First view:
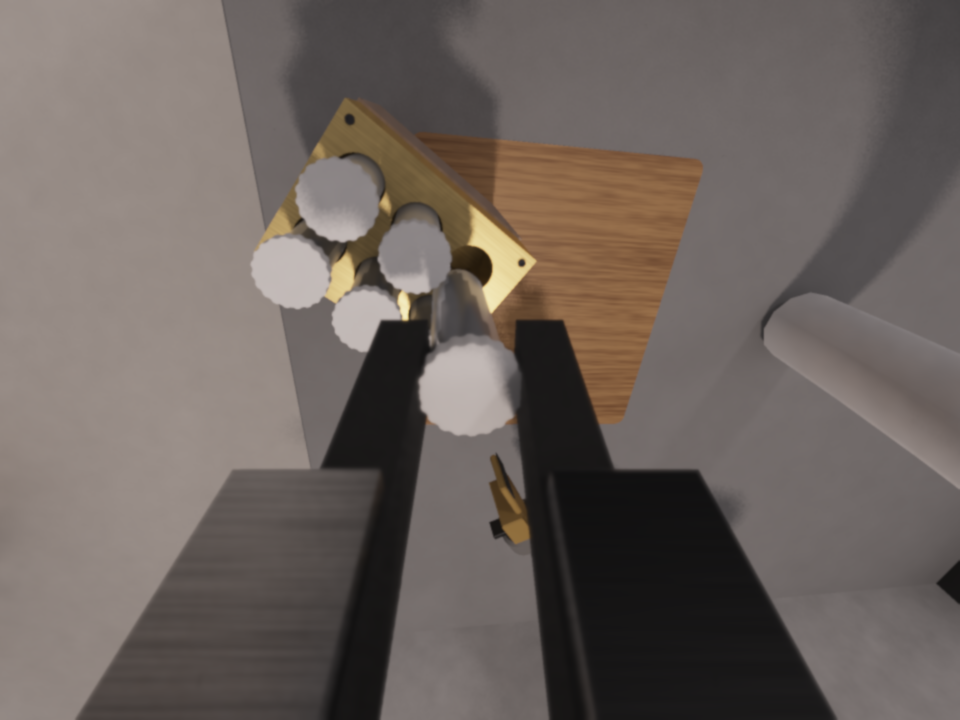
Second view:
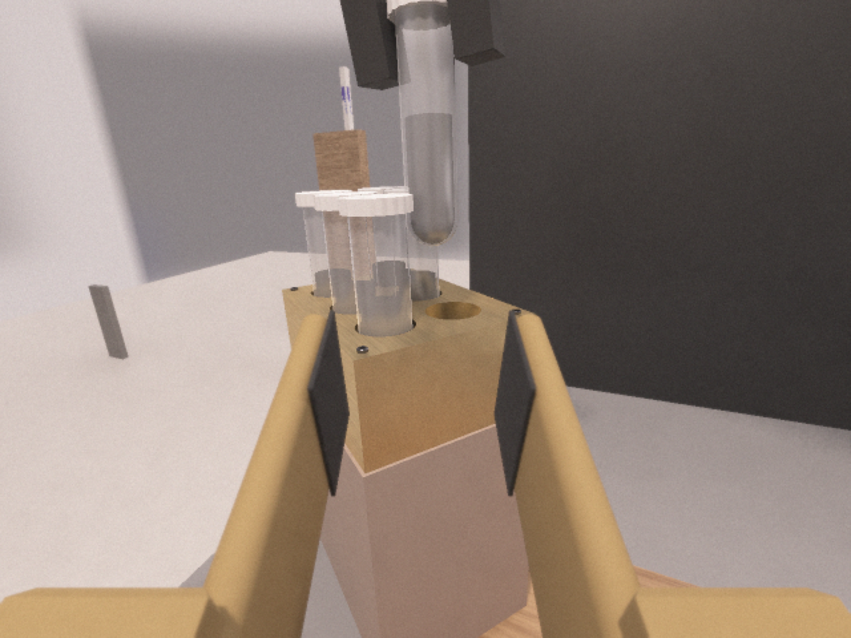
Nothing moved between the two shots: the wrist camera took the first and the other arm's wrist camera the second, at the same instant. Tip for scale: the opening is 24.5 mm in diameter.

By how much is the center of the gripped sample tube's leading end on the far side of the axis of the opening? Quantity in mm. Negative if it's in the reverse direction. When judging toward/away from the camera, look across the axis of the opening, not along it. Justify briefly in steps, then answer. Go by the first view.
The first view: tip at (457, 288), opening at (469, 269)
The second view: tip at (433, 245), opening at (452, 310)
Let g be the gap along the axis, d the offset away from the first view's camera, and s the offset to the right in the first view
s ≈ -7.7 mm
In the first view it looks 6.2 mm out along the axis: 0.32 g + 0.95 d + 0.05 s = 6.2
In the second view it looks 27.3 mm out along the axis: 0.95 g - 0.32 d - 0.03 s = 27.3
Solving: g = 27.7 mm, d = -2.4 mm
Answer: -2.4
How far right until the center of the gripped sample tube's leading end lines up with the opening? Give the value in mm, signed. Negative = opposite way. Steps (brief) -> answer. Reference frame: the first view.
Tip at (457, 288), opening at (469, 269)
Gap along the axis ≈ 27.8 mm
Pushed straight in, it lands at (453, 269)
Its miss has a component of 15.3 px left
Scale that way ≈ 1.99 px/mm
Offset = 15.3 / 1.99 = 7.7 mm
Answer: +7.7
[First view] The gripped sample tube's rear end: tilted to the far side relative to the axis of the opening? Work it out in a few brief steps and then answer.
If it were straight, the gripped sample tube would be seen about 20° from end-on
It's seen about 17° from end-on
Its rear end leans 20 - 17 = 3° to the near side, so its tip points to the far side
Answer: no
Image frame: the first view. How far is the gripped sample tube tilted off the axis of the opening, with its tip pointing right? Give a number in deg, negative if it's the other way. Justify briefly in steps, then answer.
Tip at (457, 288)
50 mm back along its center line: (463, 331)
If it were straight, that would be at (467, 339)
The difference has a component of 2.1 px left
At about 2.95 px/mm, that's 2.1 / 2.95 = 0.7 mm
Its rear end leans asin(0.7 / 50) = 1° that way, so its tip points right
Answer: +1
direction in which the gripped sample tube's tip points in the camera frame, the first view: [-0.09, -0.44, 0.89]
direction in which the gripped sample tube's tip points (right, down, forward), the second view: [0.05, 0.97, 0.26]
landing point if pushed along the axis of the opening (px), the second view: (435, 308)
